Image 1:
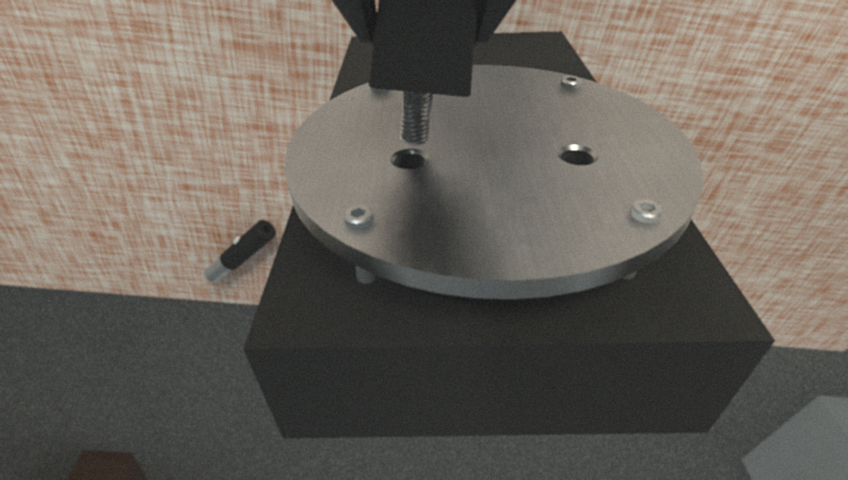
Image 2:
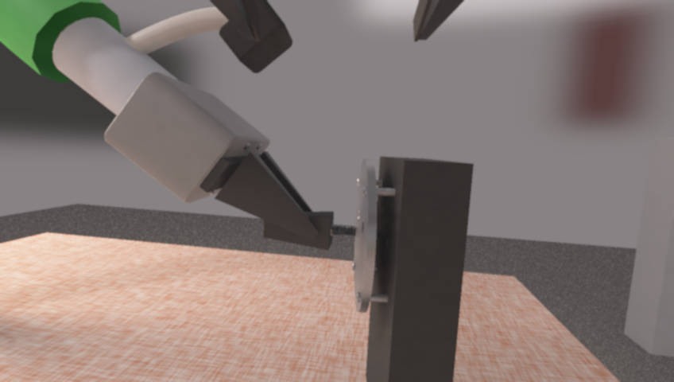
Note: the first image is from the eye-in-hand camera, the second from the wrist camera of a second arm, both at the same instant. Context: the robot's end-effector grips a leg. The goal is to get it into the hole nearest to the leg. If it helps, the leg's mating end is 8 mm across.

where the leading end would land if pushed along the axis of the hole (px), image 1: x=414, y=150
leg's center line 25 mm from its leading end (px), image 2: x=322, y=229
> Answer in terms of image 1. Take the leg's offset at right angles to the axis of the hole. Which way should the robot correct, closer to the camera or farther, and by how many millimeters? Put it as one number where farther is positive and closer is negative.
-4.2 mm
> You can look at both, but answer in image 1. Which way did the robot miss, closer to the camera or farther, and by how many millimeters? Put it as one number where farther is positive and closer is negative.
+4.2 mm
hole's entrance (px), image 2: x=362, y=226
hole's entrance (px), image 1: x=409, y=158
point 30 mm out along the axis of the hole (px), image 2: x=319, y=224
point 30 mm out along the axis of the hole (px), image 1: x=404, y=45
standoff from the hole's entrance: 3.7 mm
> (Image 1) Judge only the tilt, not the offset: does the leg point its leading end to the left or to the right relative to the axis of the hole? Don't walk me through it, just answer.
left
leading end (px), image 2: x=357, y=232
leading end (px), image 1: x=413, y=138
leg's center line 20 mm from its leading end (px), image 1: x=420, y=66
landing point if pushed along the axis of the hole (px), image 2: x=362, y=232
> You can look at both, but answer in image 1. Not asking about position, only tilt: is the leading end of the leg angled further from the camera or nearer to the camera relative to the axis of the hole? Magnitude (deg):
0 deg
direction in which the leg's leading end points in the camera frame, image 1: [-0.10, 0.75, 0.65]
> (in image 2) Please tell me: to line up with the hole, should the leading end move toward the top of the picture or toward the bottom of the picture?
up
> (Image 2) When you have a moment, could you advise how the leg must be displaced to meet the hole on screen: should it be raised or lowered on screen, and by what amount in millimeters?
Raised, 3.8 mm
